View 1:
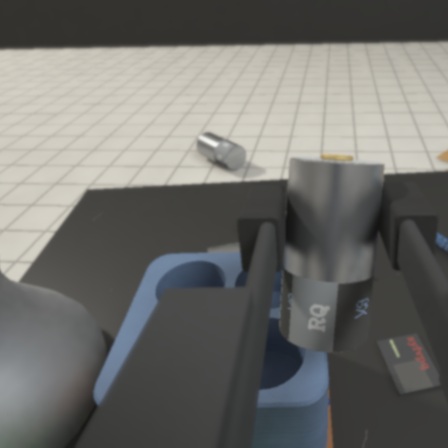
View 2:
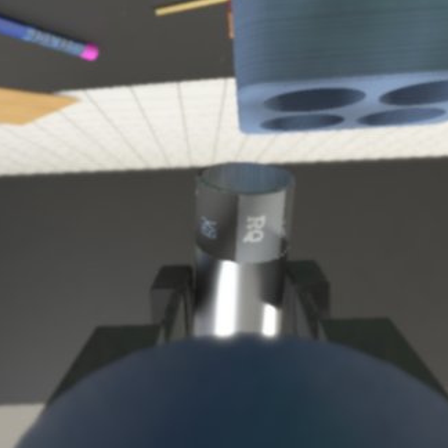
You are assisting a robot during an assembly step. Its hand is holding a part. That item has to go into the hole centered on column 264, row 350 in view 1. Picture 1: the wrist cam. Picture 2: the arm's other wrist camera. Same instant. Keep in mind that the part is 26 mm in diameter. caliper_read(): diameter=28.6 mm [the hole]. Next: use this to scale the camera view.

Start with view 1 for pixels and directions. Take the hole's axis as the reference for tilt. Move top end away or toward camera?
toward

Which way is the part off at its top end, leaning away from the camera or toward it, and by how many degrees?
Away from the camera, 25°

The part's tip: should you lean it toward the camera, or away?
away

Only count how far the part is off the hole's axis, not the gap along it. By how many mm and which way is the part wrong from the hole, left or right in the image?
19.1 mm right

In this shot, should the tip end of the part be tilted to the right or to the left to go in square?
It should be tilted to the right.

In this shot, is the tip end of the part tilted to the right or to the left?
It's tilted to the left.

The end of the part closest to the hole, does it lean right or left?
It leans left.

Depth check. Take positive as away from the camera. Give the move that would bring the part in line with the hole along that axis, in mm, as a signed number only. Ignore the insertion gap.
+10.0

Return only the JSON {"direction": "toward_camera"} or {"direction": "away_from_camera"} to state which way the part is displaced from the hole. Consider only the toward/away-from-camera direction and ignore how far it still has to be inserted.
{"direction": "toward_camera"}

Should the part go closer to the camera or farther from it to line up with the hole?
Farther
